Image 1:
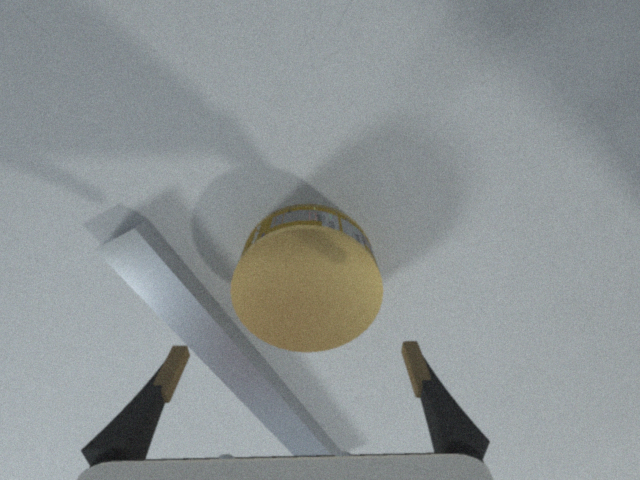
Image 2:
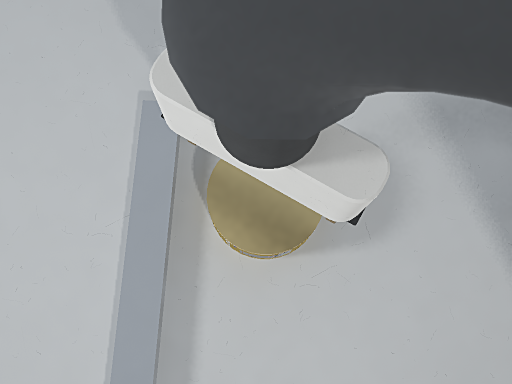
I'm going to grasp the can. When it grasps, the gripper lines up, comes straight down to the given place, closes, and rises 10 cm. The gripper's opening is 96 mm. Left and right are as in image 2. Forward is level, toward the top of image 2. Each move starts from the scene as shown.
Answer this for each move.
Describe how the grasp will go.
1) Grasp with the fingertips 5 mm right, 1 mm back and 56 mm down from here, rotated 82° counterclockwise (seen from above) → It's held firmly, and lifts cleanly.
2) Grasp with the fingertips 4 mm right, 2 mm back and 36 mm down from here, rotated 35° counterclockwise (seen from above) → The fingers miss it, and close on air.
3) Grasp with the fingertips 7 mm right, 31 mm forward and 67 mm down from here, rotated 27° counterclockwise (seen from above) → It slips out as the fingers close.
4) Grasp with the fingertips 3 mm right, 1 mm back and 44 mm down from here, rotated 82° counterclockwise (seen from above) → It's held firmly, and lifts cleanly.
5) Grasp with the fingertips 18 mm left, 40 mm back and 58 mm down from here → It slips out as the fingers close.
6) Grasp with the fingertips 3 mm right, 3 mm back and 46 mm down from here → It's held firmly, and lifts cleanly.
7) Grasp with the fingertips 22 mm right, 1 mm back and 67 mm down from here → A finger hits the can on the way in.
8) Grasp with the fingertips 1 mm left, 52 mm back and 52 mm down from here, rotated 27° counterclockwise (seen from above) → The fingers miss it, and close on air.
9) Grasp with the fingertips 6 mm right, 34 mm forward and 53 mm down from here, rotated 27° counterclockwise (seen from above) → It slips out as the fingers close.
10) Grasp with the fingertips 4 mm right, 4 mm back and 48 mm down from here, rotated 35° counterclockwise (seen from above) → It's held firmly, and lifts cleanly.
